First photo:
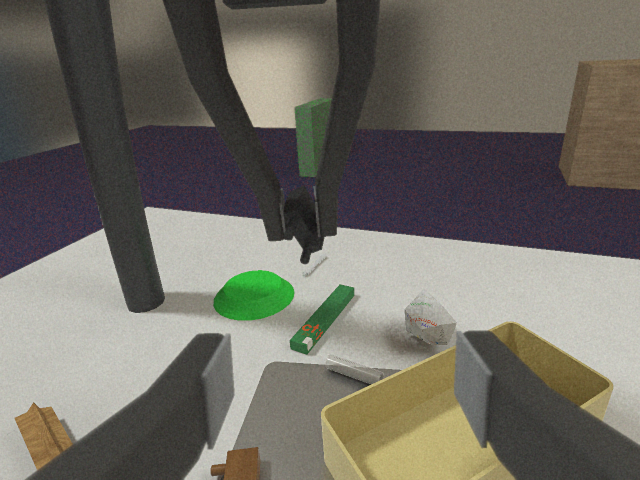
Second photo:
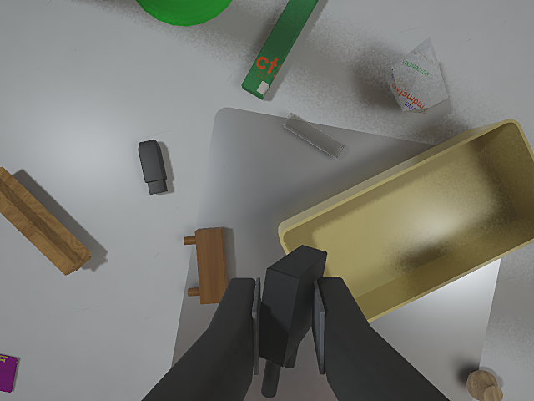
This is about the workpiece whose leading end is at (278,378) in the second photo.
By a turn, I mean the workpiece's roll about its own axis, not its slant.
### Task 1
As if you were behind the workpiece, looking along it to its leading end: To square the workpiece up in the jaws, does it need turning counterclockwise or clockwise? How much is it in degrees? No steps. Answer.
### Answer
24 deg counterclockwise
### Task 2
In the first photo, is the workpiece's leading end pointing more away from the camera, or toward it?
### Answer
Toward
